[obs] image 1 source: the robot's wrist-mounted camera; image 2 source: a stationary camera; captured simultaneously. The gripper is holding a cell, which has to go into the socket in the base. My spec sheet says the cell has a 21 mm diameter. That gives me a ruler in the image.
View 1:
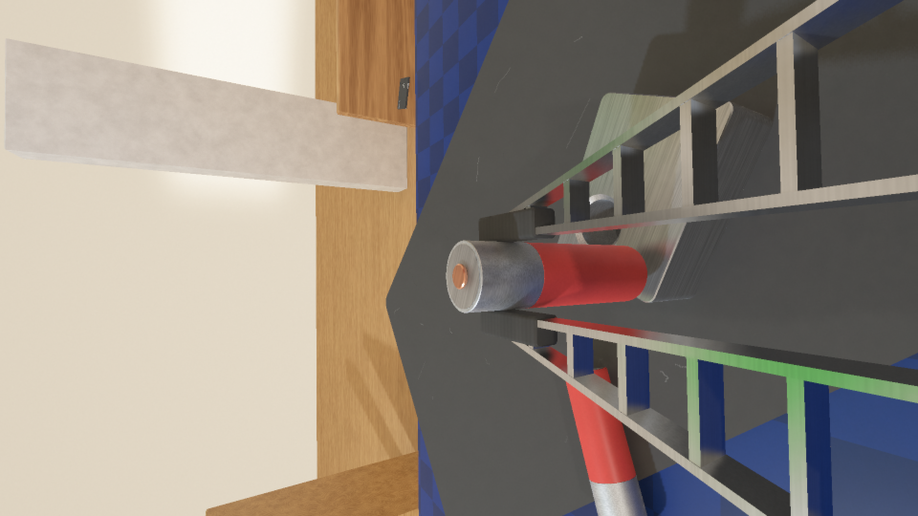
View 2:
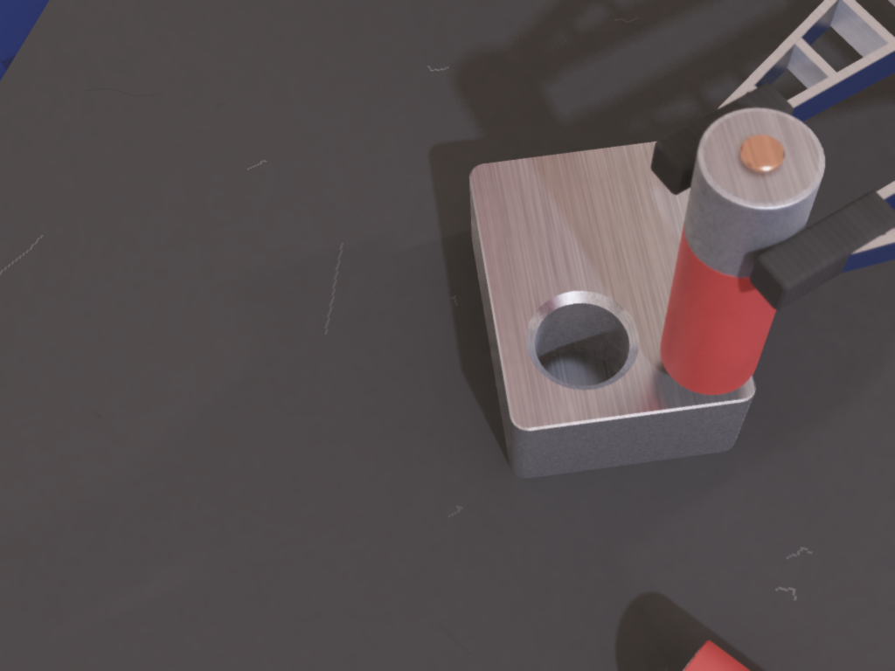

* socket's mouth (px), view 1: (597,224)
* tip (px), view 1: (622,273)
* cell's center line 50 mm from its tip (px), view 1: (517,275)
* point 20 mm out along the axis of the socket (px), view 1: (563,221)
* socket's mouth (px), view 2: (582,339)
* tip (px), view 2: (708,352)
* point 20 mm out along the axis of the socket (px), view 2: (587,294)
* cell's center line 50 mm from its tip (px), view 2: (743,222)
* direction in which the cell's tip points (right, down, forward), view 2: [0.06, 0.48, 0.88]
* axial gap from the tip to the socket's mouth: 8.0 mm
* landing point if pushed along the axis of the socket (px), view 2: (703,369)
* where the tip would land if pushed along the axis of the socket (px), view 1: (636,272)

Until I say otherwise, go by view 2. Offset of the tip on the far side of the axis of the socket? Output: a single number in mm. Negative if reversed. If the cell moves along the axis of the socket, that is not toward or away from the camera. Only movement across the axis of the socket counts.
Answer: -1.2

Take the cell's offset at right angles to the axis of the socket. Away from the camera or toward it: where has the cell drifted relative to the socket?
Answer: Toward it

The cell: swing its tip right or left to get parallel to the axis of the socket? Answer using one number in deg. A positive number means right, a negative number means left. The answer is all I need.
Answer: -1

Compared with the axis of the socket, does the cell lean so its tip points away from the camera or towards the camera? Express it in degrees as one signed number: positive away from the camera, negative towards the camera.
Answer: 0

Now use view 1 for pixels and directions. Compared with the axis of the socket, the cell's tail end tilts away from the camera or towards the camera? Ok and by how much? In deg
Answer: away, 1°

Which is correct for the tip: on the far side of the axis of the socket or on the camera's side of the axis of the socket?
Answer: camera's side
